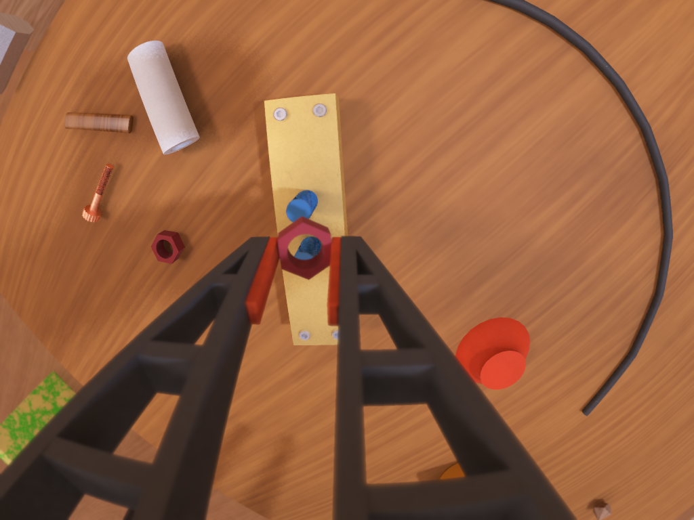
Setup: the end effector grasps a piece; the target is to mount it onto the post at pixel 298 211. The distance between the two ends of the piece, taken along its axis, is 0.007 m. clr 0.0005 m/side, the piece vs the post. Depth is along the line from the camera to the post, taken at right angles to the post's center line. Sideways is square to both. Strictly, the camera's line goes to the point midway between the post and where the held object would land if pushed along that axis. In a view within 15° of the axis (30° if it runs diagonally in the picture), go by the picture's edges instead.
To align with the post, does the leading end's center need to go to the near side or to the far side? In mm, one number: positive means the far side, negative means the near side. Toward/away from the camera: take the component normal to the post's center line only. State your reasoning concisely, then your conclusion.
Leading end at [304, 243], post at [298, 211]
Gap along the axis ≈ 17.2 mm
Pushed straight on, it lands at [313, 226]
Its miss has a component of 4.4 px to the far side
Scale that way ≈ 3.16 px/mm
Offset = 4.4 / 3.16 = 1.4 mm
Answer: -1.4
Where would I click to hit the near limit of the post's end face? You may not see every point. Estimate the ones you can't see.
[304, 201]
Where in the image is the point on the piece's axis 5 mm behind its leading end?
[305, 249]
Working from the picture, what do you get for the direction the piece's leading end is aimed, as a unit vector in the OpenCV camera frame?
[-0.15, -0.34, 0.93]
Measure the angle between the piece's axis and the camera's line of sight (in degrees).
18 degrees
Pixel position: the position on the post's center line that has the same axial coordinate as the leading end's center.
[287, 226]
